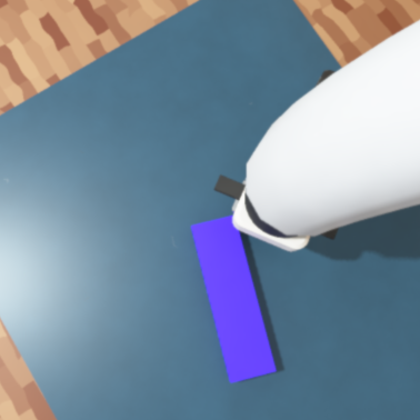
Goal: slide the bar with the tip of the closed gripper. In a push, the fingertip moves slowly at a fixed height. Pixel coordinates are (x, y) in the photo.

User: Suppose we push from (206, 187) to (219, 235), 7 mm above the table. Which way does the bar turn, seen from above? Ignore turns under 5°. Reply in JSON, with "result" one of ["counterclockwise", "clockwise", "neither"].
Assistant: {"result": "neither"}
